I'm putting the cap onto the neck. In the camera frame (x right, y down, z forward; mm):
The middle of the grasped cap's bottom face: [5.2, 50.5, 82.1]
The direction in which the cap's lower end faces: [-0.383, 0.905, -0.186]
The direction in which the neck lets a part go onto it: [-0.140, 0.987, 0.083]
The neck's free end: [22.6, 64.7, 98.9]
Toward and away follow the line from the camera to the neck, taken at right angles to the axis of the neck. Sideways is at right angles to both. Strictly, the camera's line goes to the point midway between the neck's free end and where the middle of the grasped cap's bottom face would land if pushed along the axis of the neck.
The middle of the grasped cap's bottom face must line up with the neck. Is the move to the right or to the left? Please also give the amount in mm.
14.7 mm right

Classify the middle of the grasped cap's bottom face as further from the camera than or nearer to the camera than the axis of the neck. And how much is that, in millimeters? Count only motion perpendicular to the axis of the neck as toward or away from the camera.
20.1 mm nearer

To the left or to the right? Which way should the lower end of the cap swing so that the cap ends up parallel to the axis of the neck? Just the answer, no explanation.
right

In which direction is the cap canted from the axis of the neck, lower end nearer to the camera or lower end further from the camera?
nearer
